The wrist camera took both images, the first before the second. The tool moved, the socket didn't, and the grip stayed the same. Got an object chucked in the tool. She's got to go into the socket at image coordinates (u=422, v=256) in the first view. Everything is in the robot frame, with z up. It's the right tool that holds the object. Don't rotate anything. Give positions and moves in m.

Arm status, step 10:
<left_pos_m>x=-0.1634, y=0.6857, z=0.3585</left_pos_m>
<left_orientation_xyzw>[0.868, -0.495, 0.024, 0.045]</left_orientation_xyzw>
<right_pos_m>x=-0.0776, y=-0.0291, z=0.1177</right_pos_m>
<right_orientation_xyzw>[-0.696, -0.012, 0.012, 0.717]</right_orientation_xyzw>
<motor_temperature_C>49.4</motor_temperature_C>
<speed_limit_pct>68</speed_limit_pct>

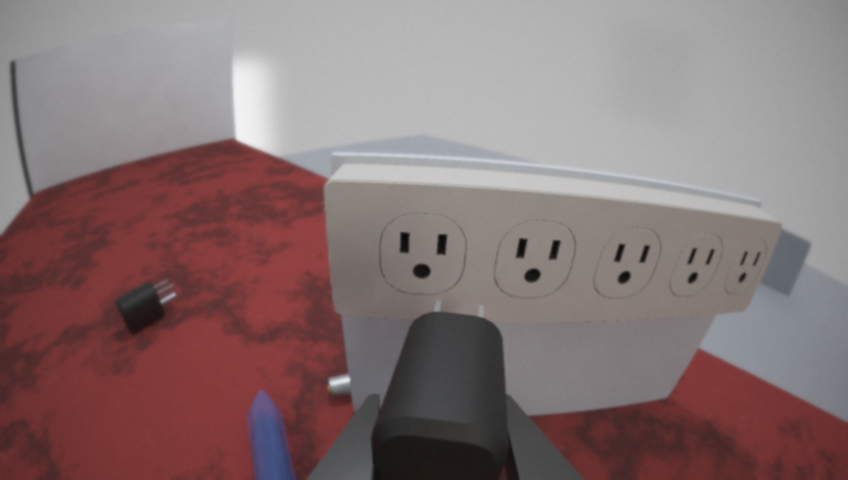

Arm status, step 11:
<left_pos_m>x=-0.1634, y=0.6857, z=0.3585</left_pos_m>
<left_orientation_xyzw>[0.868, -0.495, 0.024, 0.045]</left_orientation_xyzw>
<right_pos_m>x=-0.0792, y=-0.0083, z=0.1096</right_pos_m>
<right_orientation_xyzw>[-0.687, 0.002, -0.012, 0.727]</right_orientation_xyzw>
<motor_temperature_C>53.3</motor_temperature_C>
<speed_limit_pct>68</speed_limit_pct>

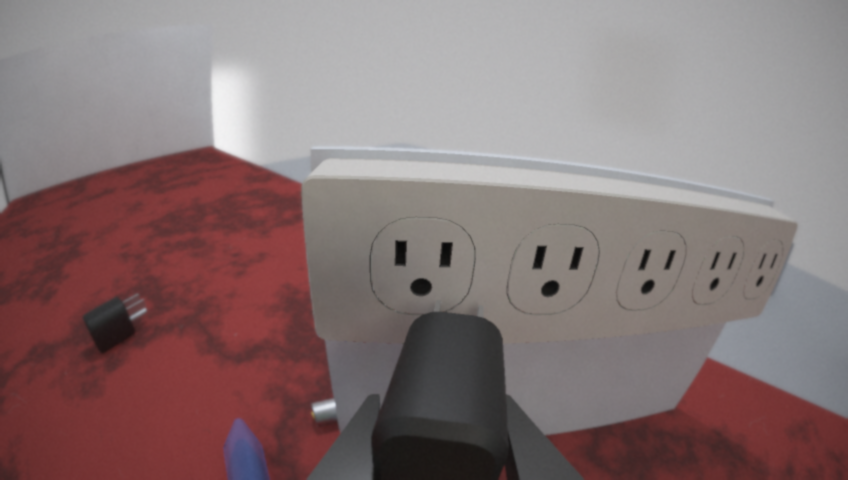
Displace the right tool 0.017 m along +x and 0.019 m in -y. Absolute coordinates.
x=-0.0622, y=-0.0273, z=0.1096
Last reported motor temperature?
53.3 C
